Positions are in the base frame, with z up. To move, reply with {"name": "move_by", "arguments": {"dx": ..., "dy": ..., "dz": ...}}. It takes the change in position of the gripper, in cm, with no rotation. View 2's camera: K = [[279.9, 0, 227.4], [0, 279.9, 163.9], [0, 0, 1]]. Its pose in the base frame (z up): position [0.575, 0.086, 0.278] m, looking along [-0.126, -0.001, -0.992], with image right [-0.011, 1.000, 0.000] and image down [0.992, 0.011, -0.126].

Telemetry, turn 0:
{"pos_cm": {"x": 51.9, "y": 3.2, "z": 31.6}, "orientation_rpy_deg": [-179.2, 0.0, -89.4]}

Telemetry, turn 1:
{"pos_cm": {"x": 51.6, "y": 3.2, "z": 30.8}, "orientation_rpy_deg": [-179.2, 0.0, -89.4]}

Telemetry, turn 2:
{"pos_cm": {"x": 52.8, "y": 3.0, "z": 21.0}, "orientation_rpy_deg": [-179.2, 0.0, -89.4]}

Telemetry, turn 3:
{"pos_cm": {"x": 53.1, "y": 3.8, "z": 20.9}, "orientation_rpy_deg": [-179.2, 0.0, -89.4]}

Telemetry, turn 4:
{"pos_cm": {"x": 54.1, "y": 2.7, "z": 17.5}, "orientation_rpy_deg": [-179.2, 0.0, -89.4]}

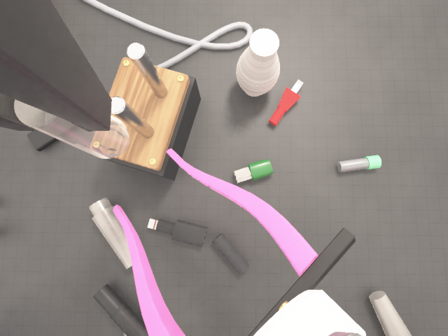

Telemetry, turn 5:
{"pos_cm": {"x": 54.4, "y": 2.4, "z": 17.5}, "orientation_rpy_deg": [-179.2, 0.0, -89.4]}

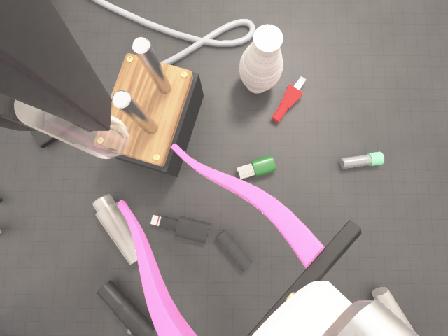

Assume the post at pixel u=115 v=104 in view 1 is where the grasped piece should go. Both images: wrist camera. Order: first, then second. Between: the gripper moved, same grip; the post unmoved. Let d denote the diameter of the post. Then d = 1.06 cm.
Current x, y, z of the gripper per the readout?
{"x": 54.4, "y": 2.4, "z": 17.5}
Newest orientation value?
[-179.2, 0.0, -89.4]
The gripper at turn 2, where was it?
{"x": 52.8, "y": 3.0, "z": 21.0}
